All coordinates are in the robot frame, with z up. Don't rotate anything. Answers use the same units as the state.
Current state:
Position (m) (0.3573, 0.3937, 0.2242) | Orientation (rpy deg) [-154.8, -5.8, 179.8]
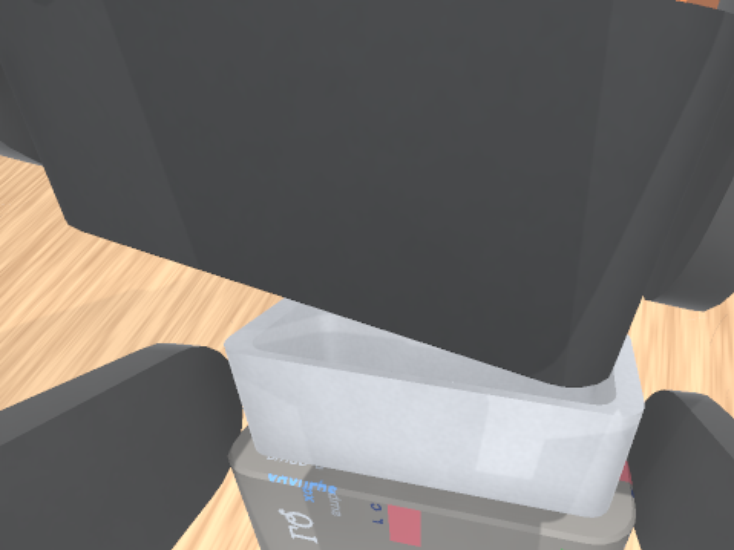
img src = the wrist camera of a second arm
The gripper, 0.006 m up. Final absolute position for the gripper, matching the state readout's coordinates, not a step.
(0.3573, 0.3937, 0.2302)
